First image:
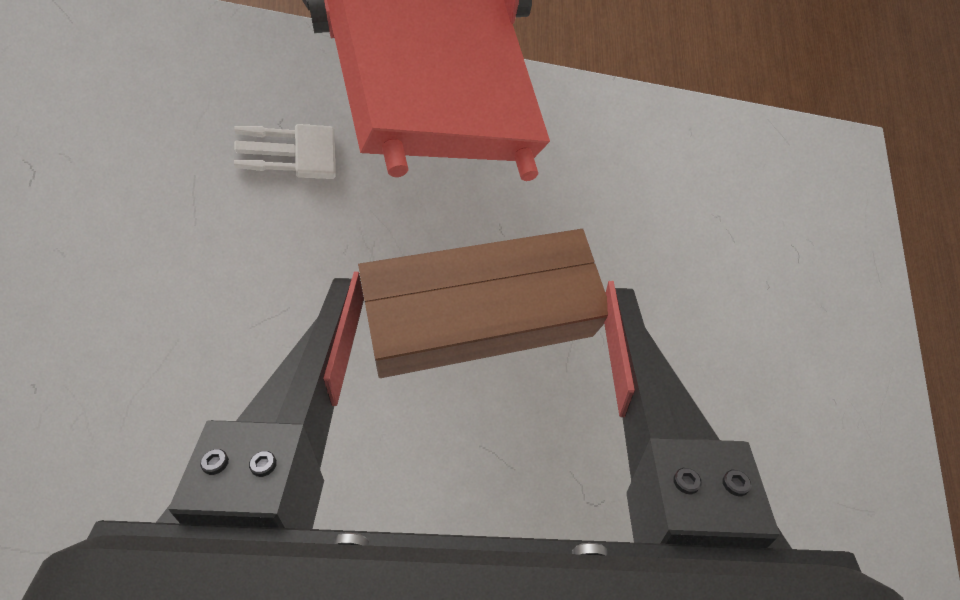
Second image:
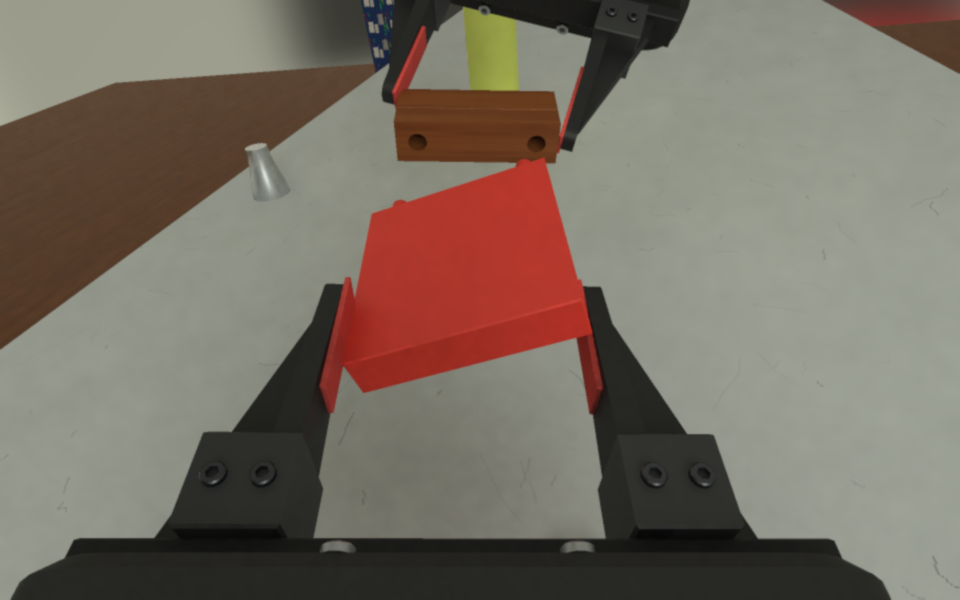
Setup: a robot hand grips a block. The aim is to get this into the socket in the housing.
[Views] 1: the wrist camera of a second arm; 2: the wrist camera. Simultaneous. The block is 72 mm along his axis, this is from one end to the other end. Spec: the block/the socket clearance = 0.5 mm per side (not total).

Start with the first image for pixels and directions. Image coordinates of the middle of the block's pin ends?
(468, 175)
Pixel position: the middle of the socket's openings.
(471, 259)
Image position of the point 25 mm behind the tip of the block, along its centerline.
(447, 97)
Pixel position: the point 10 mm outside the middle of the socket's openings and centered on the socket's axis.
(463, 226)
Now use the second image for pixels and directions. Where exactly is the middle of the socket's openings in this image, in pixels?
(477, 143)
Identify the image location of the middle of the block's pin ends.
(461, 186)
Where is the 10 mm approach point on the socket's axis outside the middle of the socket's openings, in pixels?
(477, 159)
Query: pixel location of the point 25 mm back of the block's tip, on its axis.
(462, 230)
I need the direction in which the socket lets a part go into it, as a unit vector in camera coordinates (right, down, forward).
[-0.01, -0.74, 0.68]
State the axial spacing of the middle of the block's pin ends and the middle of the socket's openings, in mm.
25 mm
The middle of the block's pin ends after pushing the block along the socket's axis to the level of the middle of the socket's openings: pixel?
(462, 143)
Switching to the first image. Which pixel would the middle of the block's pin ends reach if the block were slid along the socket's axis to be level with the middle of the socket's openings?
(491, 257)
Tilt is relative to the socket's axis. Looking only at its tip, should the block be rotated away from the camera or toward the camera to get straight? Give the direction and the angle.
Toward the camera, 6°
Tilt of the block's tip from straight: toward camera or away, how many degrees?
Away, 6°
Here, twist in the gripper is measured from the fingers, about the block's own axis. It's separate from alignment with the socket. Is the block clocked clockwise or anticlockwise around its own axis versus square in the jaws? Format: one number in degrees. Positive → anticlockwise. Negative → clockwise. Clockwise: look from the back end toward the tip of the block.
20
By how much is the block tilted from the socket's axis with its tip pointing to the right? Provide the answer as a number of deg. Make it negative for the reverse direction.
0
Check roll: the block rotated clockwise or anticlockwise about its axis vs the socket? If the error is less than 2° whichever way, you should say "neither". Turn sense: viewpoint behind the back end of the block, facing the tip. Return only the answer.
Anticlockwise
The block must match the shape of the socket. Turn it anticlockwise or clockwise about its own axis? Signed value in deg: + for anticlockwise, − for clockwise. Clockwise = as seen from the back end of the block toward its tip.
-20
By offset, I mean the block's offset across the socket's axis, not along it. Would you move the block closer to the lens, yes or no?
Yes
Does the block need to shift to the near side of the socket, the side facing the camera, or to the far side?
near
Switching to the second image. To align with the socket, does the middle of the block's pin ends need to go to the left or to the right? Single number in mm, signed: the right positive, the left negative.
5
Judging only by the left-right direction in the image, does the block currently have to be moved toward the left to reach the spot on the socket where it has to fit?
No
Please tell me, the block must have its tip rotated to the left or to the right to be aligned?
To the right.
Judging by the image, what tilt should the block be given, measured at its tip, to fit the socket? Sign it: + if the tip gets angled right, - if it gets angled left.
2°
